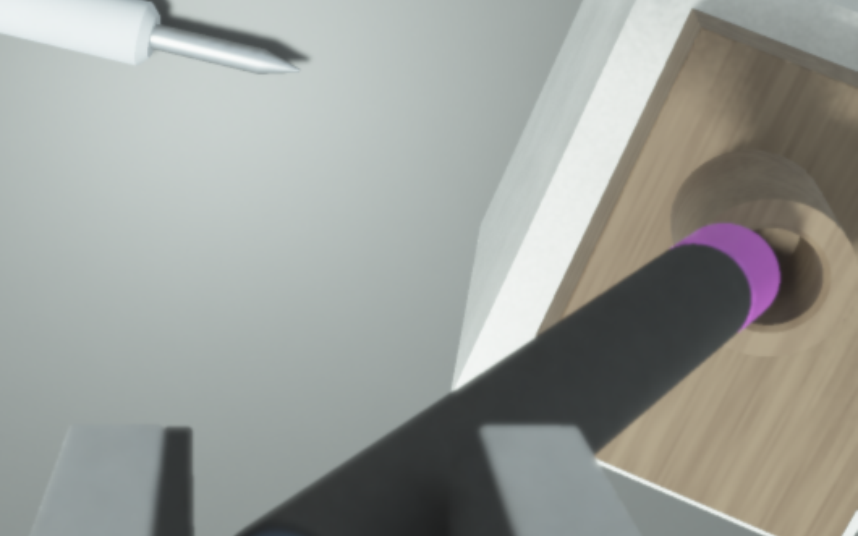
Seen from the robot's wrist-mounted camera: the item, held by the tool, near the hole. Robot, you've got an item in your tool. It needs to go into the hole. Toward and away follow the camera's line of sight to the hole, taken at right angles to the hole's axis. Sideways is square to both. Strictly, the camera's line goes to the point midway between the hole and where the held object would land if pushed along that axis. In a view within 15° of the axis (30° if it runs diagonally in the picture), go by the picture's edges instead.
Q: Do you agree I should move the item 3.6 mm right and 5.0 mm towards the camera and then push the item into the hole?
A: No. That move goes the wrong way. Swing the item's rear end 19° right and 9° away from the camera, pivoting on its leading end. Shift the item 3.6 mm right and 5.0 mm away from the camera. Then slide it straight in.
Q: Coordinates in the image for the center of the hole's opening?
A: (769, 278)
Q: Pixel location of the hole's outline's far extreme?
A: (785, 324)
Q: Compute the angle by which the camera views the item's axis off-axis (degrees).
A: 21°
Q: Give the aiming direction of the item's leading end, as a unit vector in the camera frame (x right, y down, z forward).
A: [0.59, -0.21, 0.78]
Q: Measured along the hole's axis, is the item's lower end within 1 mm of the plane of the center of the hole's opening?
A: no
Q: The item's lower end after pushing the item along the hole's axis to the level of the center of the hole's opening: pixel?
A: (722, 247)
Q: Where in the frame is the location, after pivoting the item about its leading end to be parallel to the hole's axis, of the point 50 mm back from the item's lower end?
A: (786, 452)
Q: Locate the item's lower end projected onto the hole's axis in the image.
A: (778, 303)
